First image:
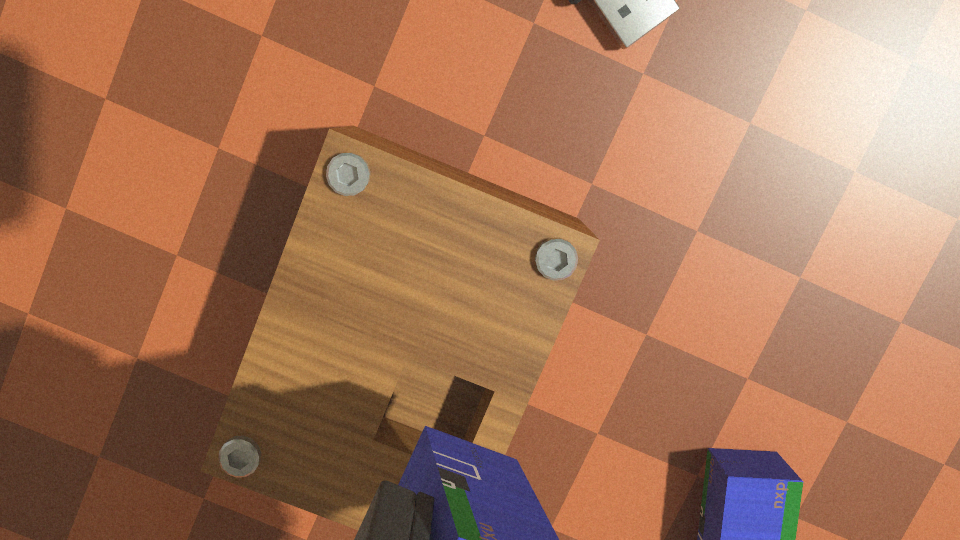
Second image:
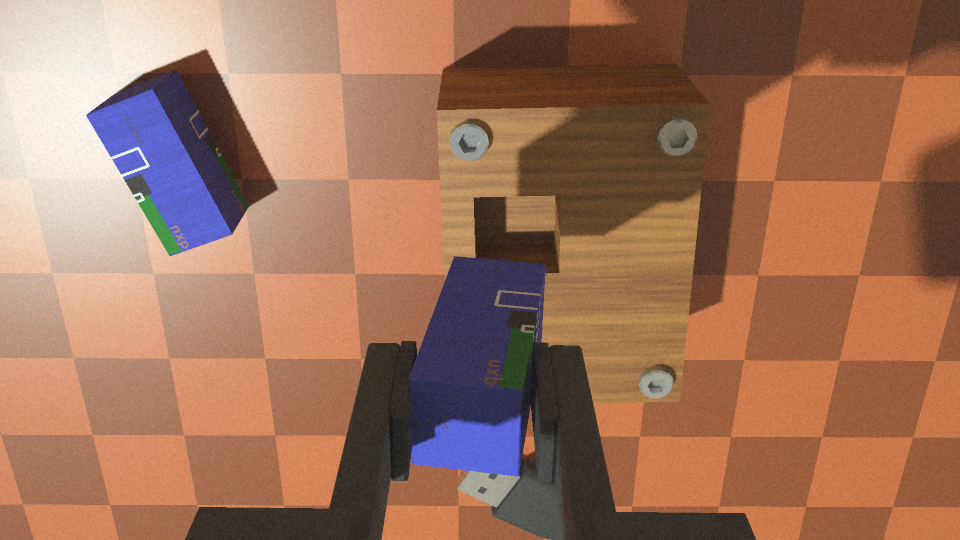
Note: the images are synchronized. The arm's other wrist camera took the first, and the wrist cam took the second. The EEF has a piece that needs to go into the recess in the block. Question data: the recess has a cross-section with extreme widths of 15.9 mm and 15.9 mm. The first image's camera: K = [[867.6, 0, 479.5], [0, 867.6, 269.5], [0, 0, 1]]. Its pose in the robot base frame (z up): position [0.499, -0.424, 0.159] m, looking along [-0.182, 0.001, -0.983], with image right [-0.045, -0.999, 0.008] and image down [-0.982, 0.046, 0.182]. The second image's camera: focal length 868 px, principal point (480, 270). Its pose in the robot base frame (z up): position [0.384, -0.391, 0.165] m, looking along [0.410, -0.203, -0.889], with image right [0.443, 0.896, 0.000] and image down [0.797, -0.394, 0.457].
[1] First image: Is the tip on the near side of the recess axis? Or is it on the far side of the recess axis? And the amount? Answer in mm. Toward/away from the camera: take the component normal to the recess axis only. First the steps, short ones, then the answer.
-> The first image: tip at (450, 487), recess at (433, 415)
The second image: tip at (498, 298), recess at (517, 236)
Let g be the gap along the axis, d the offset away from the first image's camera, and s the offset to the right in the first image
s ≈ 3.7 mm
In the first image it looks 9.7 mm out along the axis: 0.35 g + 0.94 d - 0.03 s = 9.7
In the second image it looks 9.8 mm out along the axis: 0.42 g - 0.88 d + 0.19 s = 9.8
Solving: g = 24.5 mm, d = 1.3 mm
Answer: Far side, 1.3 mm
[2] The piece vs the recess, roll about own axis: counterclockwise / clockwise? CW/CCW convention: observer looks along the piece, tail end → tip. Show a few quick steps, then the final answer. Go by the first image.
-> Across its tip, its midline runs from (404, 470) to (496, 503)
Matched to the recess, that would run from (403, 472) to (496, 501)
So it's rolled about 2° clockwise
Answer: Clockwise
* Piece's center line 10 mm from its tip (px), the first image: (461, 520)
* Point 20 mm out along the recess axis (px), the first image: (427, 462)
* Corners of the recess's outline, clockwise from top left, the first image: (407, 357), (494, 391), (459, 473), (373, 440)
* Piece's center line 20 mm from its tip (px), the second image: (479, 372)
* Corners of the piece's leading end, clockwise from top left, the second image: (454, 255), (545, 263), (541, 339), (454, 331)
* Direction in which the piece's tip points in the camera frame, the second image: [0.16, -0.50, 0.85]
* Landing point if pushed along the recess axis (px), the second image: (496, 234)
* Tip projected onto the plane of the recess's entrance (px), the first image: (454, 425)
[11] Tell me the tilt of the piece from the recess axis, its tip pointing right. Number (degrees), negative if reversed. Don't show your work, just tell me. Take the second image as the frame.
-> 9
